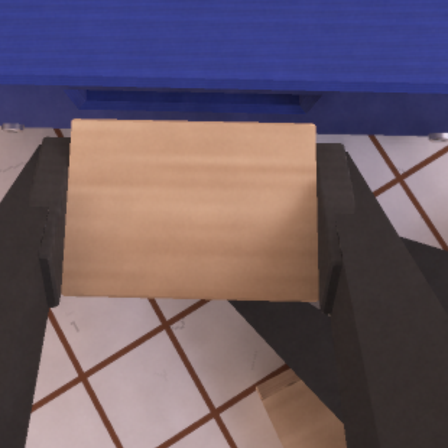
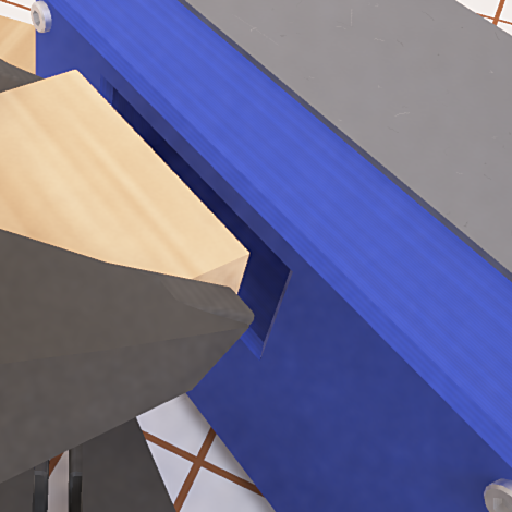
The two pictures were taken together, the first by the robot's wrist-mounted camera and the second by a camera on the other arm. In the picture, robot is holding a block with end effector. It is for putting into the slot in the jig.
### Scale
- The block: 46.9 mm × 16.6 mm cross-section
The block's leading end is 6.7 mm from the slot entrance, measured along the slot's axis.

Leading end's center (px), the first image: (193, 127)
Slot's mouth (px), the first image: (192, 102)
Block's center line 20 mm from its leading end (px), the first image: (191, 228)
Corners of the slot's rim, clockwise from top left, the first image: (72, 91), (312, 96), (299, 112), (85, 108)
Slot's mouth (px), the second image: (176, 210)
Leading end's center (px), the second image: (149, 190)
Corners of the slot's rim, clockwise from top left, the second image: (105, 87), (281, 271), (255, 346), (99, 165)
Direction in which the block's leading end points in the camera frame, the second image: [0.87, -0.35, 0.34]
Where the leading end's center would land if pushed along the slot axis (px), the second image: (184, 176)
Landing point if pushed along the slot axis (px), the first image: (194, 95)
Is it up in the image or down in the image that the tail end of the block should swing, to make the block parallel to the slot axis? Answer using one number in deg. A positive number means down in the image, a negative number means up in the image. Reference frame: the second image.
0
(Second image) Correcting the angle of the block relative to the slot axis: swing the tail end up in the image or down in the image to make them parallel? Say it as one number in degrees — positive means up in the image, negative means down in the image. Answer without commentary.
0
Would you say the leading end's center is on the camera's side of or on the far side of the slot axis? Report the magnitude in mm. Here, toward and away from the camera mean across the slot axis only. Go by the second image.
6.6 mm to the camera's side
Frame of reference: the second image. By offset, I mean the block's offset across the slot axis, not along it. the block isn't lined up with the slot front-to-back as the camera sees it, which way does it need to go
back, away from the camera
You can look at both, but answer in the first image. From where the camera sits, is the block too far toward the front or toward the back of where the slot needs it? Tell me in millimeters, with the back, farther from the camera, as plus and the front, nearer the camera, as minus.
-8.1 mm
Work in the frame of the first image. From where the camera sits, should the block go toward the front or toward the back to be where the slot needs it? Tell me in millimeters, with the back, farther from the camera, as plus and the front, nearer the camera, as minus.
+8.1 mm
